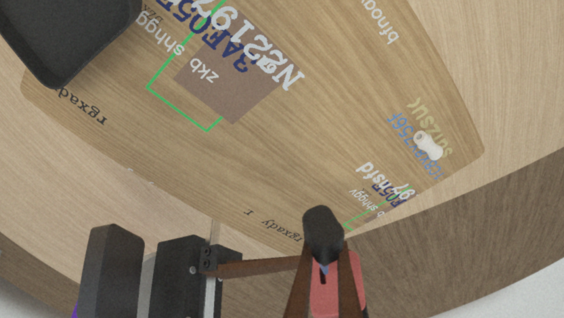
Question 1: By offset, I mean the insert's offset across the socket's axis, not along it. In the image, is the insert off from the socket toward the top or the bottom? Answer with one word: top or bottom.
top
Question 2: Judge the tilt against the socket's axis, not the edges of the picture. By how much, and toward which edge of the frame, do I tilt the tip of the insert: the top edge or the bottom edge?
3° toward the top edge
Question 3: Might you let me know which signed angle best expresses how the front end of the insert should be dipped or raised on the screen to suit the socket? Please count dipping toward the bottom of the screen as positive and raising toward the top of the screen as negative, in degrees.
-3°
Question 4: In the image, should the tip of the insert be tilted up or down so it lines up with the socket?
up
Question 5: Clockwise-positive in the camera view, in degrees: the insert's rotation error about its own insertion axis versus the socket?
-21°
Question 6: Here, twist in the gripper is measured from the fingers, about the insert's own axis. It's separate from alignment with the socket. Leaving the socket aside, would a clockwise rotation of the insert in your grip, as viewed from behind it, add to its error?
No
